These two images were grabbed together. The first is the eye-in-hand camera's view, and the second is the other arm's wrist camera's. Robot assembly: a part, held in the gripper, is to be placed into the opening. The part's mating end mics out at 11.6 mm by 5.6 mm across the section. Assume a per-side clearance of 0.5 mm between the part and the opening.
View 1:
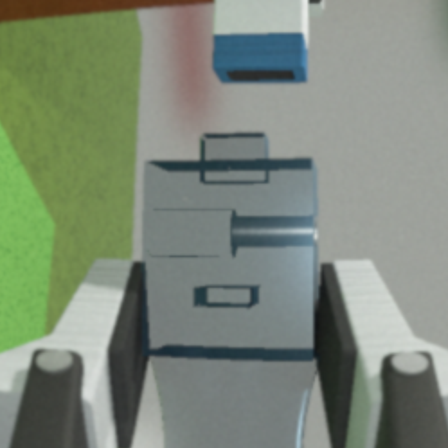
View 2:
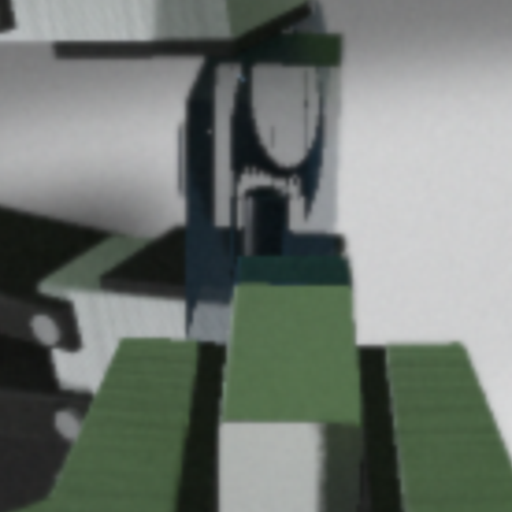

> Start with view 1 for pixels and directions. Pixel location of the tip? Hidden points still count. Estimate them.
(234, 135)

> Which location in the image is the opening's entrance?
(260, 75)

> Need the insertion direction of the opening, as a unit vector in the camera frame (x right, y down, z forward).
[0.04, -0.97, 0.26]

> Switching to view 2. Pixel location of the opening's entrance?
(292, 335)

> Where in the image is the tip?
(256, 248)

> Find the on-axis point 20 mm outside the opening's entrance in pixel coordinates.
(293, 253)

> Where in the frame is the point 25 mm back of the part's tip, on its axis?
(271, 170)

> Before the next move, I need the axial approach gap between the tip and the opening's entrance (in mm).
12.2

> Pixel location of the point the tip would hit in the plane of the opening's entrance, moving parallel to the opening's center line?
(252, 298)

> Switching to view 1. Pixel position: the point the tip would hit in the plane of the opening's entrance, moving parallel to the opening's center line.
(237, 69)

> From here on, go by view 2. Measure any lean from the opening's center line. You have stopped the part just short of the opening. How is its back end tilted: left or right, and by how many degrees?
Right, 2°

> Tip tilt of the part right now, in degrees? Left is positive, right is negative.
+2°

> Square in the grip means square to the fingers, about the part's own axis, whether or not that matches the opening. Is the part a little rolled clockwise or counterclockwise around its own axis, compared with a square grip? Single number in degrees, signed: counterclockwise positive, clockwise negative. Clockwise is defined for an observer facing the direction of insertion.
10

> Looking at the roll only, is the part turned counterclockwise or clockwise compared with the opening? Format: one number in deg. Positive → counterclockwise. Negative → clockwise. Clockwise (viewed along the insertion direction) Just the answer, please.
1

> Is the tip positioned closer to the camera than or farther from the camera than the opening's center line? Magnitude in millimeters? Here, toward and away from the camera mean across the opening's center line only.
3.7 mm closer

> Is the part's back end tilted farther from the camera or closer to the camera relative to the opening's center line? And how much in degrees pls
1 degree farther

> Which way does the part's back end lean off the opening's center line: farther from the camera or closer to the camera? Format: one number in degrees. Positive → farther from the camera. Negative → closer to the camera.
1

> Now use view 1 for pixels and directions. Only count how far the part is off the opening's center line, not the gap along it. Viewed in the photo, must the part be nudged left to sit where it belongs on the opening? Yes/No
No
